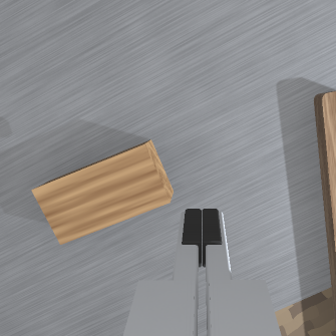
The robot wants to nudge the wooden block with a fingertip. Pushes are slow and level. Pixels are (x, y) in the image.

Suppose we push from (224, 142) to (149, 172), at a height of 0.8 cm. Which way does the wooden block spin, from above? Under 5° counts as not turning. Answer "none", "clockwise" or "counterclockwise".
none
